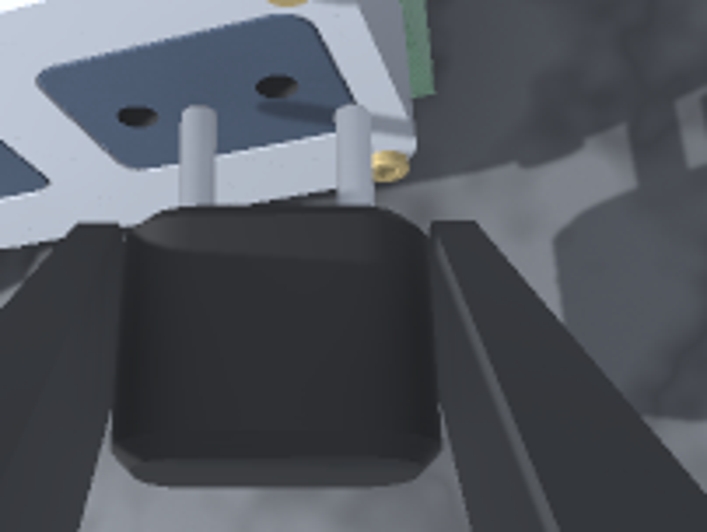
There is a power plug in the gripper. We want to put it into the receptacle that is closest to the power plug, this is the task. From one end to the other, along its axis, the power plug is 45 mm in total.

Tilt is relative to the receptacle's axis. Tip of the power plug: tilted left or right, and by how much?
Right by 2°

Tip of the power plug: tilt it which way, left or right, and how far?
2° to the left

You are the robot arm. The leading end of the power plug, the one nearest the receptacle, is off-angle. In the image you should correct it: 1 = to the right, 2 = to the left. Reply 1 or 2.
2

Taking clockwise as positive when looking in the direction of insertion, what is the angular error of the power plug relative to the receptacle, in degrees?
18°

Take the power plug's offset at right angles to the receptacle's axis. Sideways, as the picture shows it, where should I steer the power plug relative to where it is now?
Further left

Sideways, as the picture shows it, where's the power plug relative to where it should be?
Too far right

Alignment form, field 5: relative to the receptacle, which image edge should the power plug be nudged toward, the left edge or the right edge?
Left edge

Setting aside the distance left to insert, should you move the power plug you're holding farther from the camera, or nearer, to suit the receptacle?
Farther

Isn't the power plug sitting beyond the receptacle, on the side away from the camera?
No

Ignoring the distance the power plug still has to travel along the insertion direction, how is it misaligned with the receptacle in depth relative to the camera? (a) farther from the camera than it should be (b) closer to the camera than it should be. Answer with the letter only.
b
